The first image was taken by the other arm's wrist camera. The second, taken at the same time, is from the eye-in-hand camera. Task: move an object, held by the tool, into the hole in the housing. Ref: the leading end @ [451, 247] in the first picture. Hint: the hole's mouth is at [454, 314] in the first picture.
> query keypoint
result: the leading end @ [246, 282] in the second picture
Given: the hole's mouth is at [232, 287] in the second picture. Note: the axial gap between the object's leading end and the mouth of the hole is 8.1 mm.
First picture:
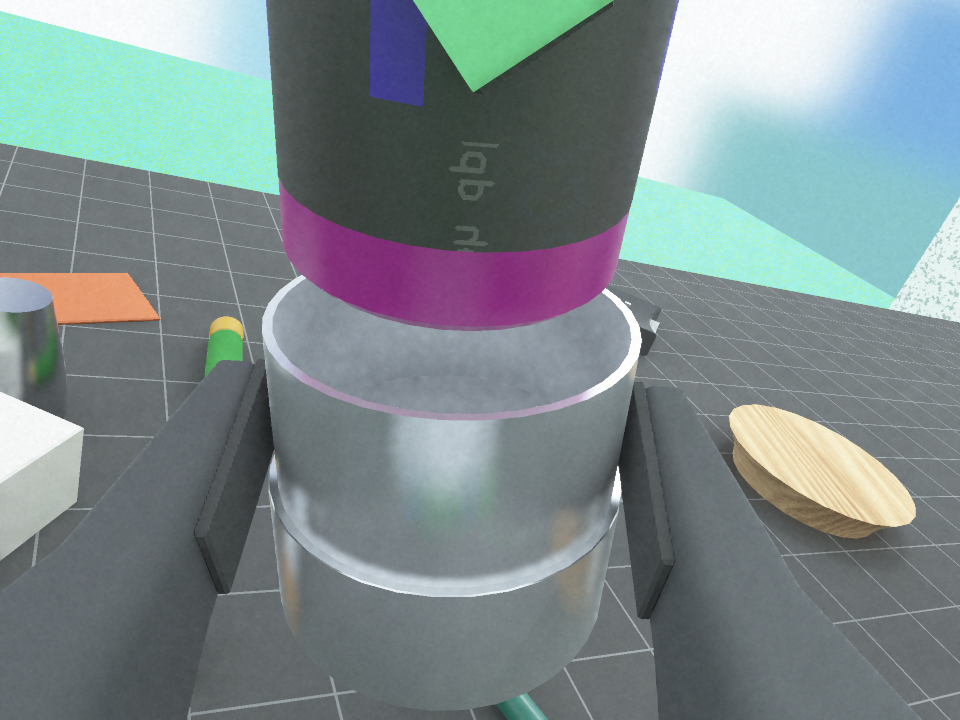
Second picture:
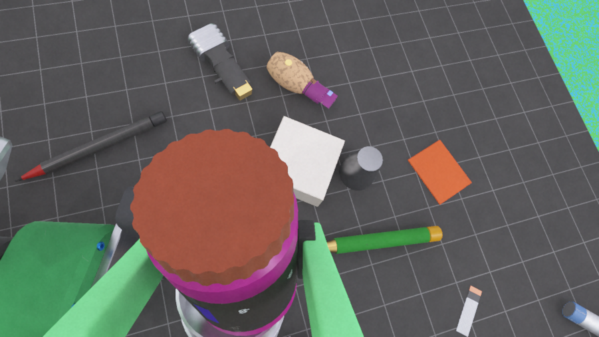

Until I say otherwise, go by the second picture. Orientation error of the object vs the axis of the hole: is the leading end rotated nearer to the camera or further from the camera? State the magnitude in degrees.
Further, 1°
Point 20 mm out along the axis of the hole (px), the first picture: [459, 184]
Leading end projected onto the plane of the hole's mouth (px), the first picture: [449, 295]

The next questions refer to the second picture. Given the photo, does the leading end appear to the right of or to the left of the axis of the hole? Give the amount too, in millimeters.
Right, 6.7 mm

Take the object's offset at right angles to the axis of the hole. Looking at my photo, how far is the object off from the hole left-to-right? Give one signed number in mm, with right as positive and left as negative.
+6.7 mm

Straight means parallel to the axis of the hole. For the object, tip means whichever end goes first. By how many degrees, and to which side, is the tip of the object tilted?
6° to the right

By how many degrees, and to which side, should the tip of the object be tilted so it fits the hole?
6° to the left
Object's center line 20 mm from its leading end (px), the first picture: [462, 116]
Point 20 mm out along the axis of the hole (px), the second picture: [231, 274]
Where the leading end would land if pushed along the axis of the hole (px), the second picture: [246, 287]
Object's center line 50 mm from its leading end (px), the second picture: [232, 246]
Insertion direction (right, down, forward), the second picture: [-0.11, 0.54, 0.83]

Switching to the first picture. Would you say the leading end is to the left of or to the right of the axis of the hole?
Left

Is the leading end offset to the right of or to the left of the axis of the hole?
Left
